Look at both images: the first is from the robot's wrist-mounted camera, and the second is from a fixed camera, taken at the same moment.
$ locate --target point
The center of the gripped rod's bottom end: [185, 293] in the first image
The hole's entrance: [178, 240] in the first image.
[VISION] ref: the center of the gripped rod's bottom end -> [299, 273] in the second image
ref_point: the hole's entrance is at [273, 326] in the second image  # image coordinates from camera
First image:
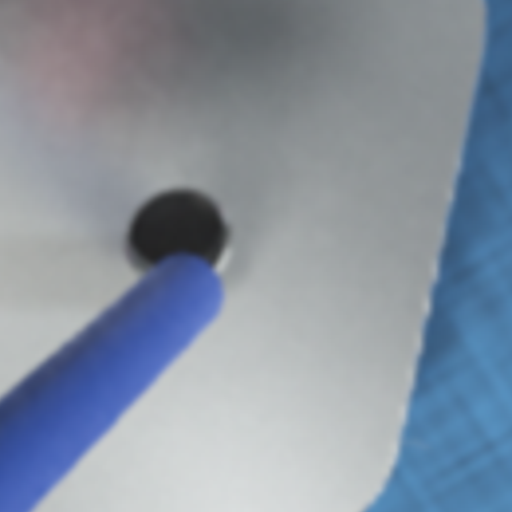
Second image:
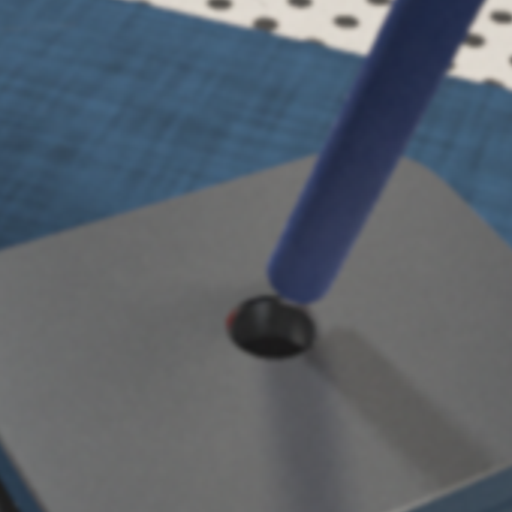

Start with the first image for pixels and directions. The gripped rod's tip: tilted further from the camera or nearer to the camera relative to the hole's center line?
further
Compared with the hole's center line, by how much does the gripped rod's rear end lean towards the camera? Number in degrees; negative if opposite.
9
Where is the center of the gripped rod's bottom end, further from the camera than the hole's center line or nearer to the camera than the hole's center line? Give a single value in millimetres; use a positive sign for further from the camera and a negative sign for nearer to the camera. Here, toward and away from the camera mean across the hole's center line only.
3.6
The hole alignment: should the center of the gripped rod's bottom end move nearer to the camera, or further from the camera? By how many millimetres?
3.6 mm nearer
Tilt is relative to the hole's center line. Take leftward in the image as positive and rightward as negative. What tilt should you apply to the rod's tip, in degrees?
20°
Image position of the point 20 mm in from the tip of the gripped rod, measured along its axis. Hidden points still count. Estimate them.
[122, 352]
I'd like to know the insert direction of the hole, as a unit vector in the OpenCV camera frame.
[0.00, -0.39, 0.92]
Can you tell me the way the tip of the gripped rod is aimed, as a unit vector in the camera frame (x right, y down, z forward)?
[0.37, -0.32, 0.87]
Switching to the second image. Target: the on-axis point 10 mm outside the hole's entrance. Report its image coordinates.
[278, 263]
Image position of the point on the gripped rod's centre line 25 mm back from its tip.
[356, 162]
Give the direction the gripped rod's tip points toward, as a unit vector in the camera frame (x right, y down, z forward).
[-0.31, 0.56, 0.77]
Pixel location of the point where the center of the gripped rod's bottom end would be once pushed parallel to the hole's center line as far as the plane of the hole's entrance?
[296, 314]
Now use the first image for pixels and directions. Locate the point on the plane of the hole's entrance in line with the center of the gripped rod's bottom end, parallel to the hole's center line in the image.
[179, 272]
